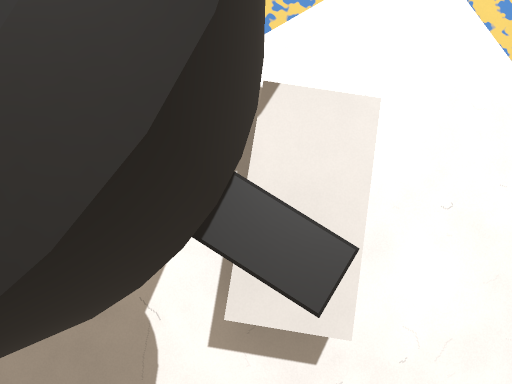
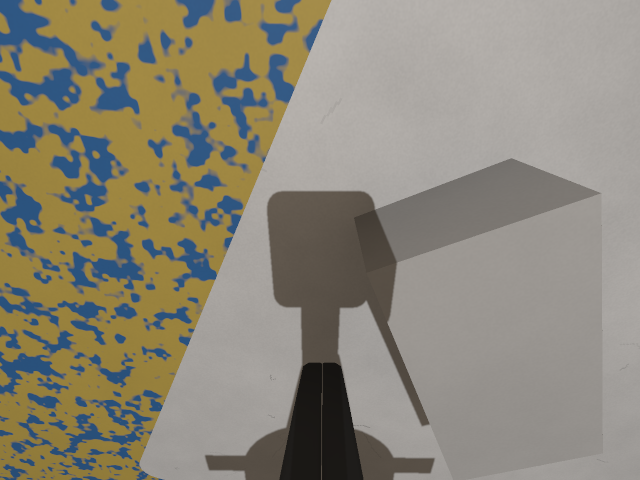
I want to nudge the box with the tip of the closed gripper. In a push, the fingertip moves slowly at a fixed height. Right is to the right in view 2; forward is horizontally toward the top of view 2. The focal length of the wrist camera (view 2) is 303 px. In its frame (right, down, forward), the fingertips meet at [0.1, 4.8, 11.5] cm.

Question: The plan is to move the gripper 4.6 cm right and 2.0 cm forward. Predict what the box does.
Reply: It slides along with almost no turn.

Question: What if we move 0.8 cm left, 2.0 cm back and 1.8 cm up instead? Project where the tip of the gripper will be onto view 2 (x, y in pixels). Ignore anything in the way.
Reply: [298, 448]

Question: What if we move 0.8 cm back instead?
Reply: [322, 382]

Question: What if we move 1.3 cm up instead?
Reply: [322, 397]

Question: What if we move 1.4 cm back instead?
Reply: [322, 392]
